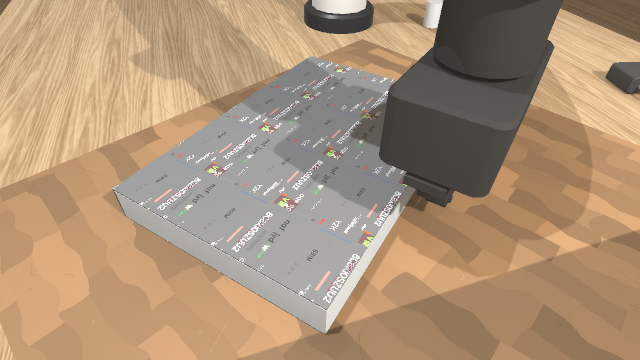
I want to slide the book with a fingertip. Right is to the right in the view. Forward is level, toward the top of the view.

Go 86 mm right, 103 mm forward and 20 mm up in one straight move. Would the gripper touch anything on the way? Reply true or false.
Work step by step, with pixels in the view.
Path of the gripper's tip: [439, 195] to [523, 87]
Height above the table: 14 mm to 35 mm
Nothing is in the way.
Answer: false
